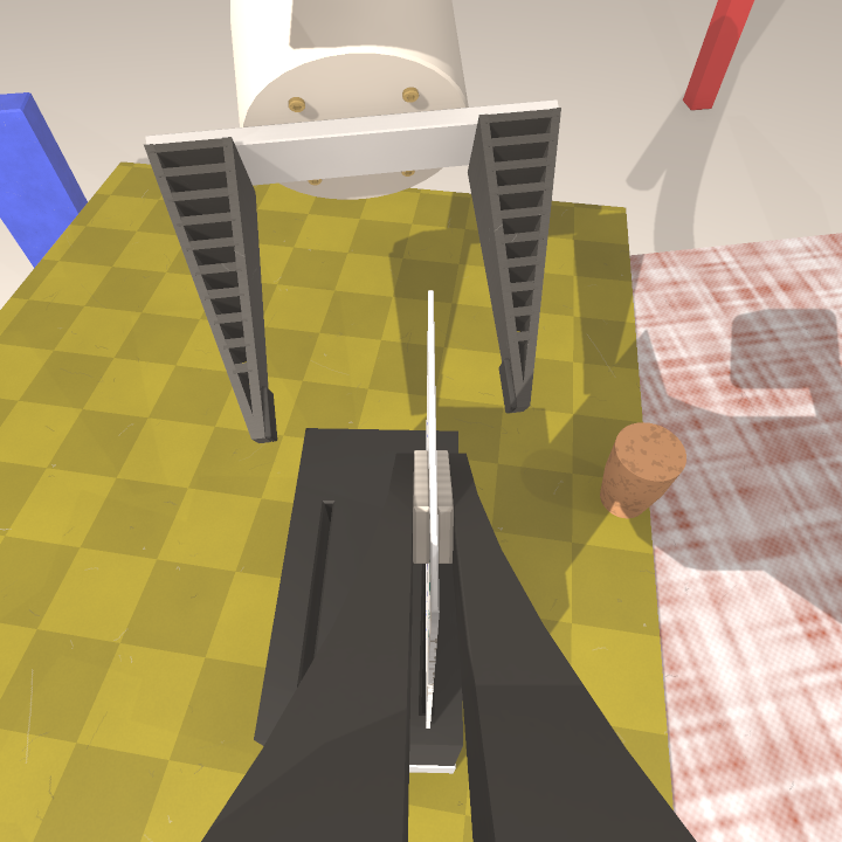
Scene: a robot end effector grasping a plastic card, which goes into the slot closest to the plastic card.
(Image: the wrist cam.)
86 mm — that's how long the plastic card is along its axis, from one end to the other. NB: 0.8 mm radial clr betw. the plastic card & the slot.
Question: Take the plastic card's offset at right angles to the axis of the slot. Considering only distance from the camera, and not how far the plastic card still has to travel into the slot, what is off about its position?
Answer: It is too close to the camera
